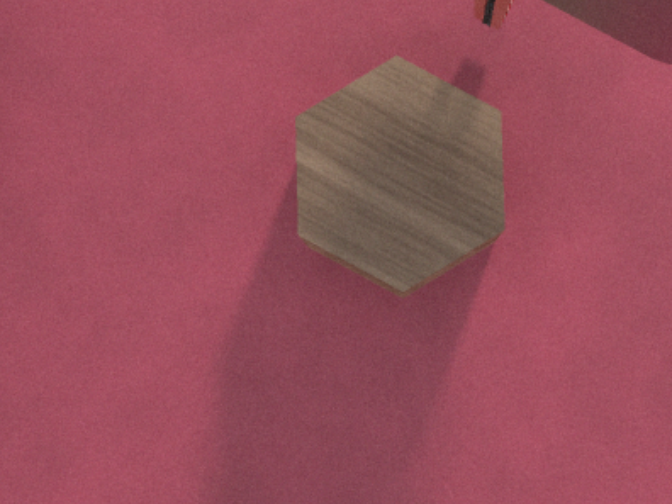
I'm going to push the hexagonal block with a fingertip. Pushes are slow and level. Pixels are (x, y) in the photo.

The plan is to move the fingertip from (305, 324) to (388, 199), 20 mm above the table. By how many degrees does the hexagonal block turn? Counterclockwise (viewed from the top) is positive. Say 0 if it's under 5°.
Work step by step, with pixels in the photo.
In the photo, it goes mostly up.
The center of mass is at (400, 182).
The push's line passes through the center of mass.
Pushing up, through the center of mass, slides it with almost no turn.
Answer: 0
